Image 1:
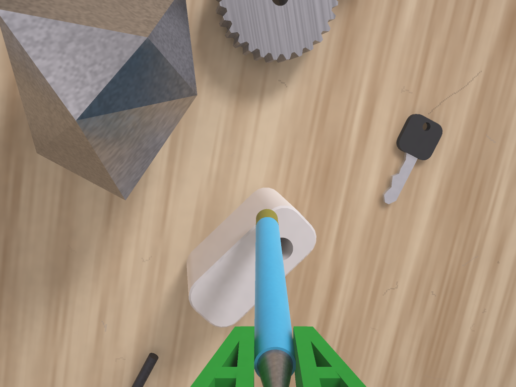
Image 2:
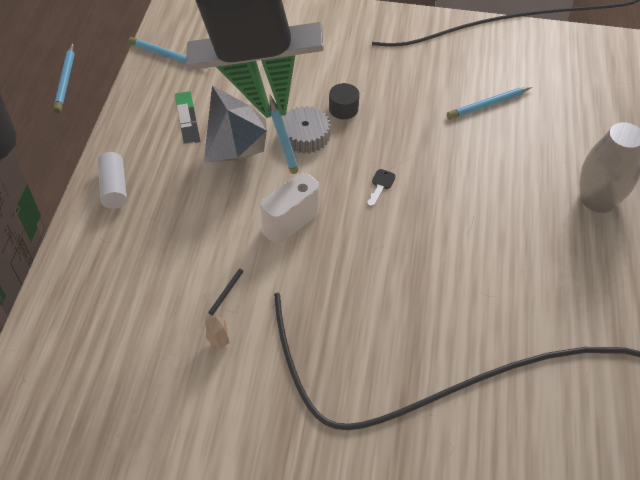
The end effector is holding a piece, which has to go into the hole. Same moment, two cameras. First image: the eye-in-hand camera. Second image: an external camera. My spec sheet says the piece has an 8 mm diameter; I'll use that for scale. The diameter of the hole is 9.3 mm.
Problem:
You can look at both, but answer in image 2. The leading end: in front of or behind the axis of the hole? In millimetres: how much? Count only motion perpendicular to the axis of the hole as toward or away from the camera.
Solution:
behind, 14.2 mm
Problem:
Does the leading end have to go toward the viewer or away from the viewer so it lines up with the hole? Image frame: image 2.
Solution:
toward
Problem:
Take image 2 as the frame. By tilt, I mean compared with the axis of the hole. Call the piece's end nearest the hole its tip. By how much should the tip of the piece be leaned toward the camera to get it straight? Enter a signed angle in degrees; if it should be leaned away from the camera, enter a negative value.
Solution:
4.4°
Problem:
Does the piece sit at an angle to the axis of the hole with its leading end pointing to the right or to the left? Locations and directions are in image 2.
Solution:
right
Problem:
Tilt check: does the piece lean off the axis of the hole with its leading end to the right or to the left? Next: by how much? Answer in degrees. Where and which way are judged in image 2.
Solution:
right, 10.1°
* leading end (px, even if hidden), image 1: (266, 218)
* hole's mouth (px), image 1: (281, 249)
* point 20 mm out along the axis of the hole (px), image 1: (294, 267)
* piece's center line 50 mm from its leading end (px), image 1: (270, 282)
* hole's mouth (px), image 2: (302, 187)
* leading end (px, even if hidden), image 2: (294, 170)
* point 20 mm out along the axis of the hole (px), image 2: (302, 172)
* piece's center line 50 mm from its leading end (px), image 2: (282, 134)
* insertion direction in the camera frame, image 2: [-0.01, 0.59, 0.81]
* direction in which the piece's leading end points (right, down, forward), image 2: [0.16, 0.51, 0.84]
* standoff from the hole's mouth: 5.8 mm
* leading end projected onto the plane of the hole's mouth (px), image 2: (294, 175)
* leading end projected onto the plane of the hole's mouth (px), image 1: (263, 214)
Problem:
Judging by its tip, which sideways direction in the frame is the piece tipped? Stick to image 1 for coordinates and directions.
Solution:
Right
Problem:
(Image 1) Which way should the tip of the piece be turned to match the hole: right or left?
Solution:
Left
